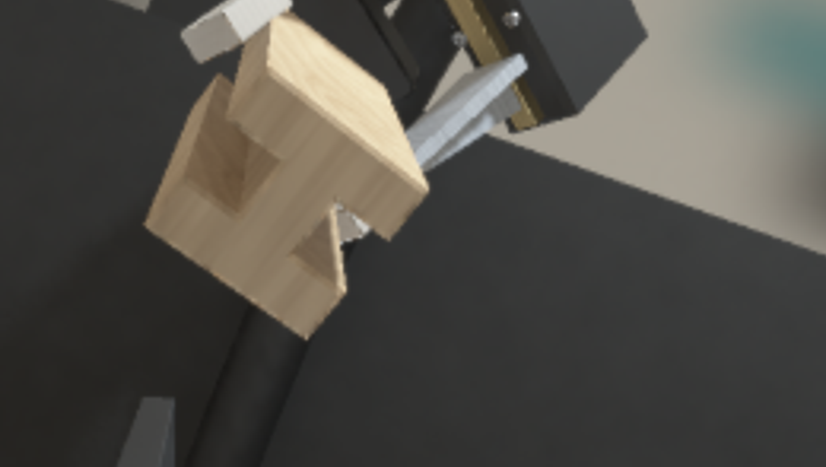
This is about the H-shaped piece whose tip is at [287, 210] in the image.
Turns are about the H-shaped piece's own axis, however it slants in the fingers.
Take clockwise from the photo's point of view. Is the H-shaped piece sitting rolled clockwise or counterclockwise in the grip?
counterclockwise
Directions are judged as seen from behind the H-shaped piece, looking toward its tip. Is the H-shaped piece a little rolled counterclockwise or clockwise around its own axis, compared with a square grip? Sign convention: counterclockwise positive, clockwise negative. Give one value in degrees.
-21
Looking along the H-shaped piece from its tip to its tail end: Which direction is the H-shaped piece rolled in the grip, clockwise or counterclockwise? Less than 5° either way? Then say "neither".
counterclockwise
